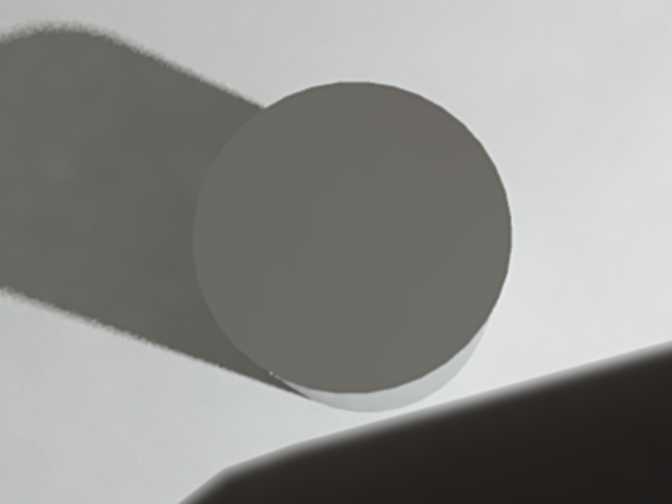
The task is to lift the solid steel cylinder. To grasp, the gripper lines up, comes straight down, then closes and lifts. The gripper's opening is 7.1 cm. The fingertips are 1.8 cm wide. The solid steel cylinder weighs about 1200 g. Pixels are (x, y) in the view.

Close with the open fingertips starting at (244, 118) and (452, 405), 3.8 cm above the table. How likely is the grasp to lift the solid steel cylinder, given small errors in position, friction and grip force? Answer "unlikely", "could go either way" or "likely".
likely
